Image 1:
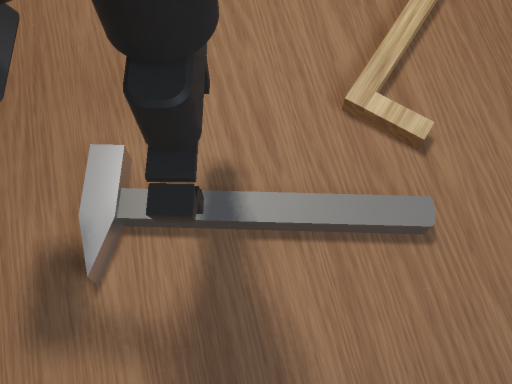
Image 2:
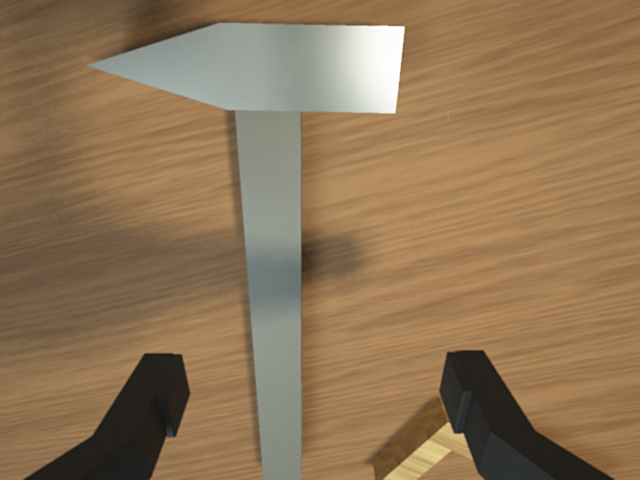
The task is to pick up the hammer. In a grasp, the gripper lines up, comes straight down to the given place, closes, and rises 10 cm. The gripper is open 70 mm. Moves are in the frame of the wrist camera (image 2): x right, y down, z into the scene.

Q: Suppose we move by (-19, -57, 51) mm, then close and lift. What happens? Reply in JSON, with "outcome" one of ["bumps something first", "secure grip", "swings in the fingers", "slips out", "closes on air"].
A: {"outcome": "secure grip"}
